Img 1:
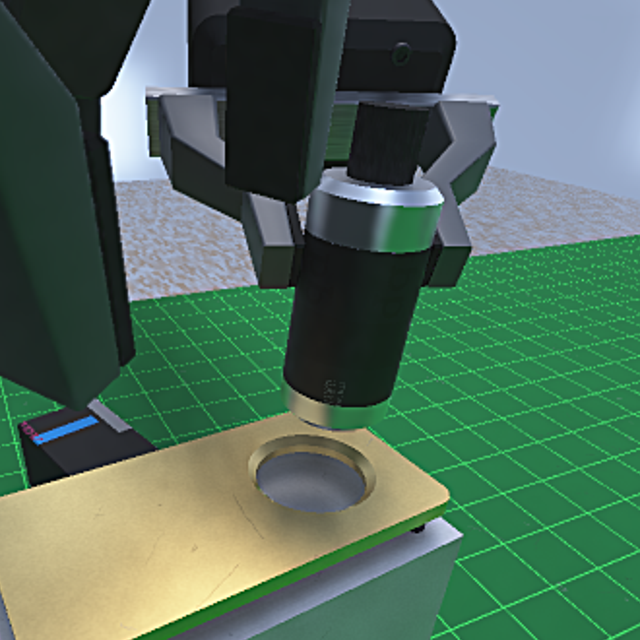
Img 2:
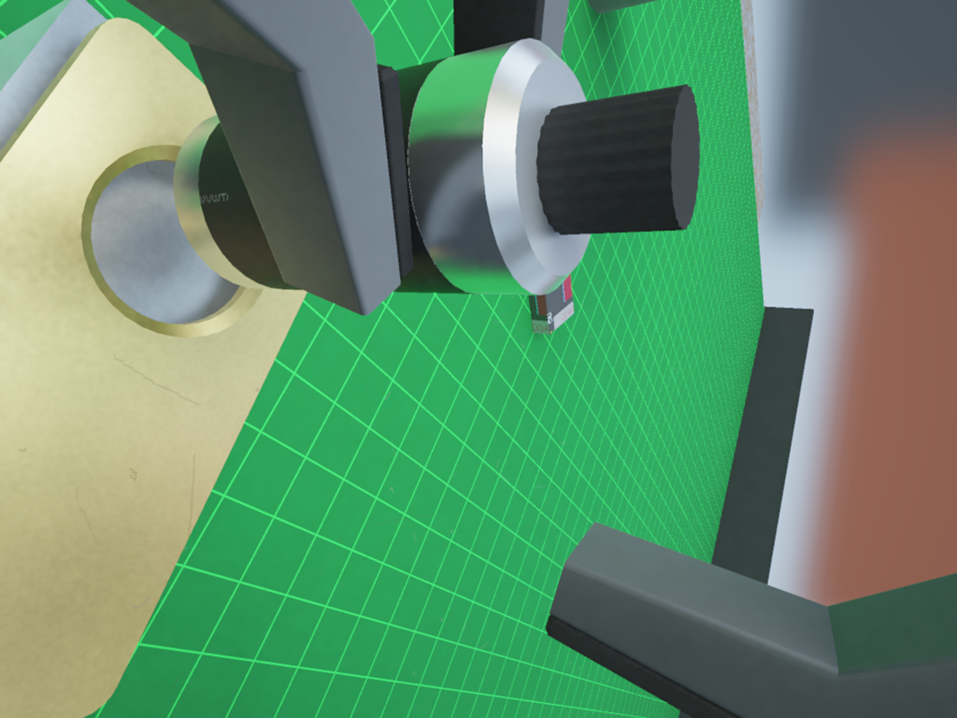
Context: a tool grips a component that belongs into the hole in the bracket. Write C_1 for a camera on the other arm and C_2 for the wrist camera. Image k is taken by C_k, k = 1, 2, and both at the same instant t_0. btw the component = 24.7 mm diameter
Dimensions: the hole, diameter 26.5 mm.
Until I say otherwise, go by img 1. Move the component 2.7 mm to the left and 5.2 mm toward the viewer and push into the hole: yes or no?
No. Swing the component's rear end 3 deg to the left, pivoting on its leading end. Then make that move, and push it straight in.
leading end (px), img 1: [331, 407]
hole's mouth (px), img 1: [311, 470]
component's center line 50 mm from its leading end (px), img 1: [379, 177]
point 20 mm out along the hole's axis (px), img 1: [320, 397]
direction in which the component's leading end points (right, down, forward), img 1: [-0.09, 0.83, 0.55]
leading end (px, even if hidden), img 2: [248, 204]
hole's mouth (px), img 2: [189, 244]
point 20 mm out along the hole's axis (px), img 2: [263, 243]
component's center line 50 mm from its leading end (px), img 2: [563, 172]
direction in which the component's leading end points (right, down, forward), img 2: [-0.85, -0.08, 0.52]
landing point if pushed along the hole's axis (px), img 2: [194, 208]
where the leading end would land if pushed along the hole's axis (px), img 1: [324, 459]
